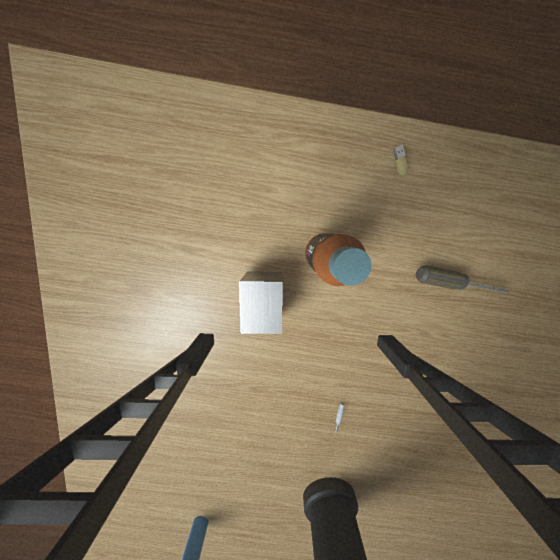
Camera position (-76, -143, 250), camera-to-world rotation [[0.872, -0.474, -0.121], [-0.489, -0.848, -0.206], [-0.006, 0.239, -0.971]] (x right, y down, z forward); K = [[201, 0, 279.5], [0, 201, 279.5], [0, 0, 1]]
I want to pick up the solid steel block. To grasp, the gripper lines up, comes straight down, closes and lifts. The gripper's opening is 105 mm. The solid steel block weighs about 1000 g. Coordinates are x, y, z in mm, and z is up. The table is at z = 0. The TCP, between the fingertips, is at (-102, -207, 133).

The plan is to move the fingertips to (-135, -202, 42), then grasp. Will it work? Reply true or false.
true

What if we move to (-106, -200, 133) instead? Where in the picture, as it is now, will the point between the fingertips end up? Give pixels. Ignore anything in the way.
(284, 332)

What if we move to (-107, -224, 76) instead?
(294, 324)

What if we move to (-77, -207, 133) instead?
(330, 322)

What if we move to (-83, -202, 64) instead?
(304, 289)
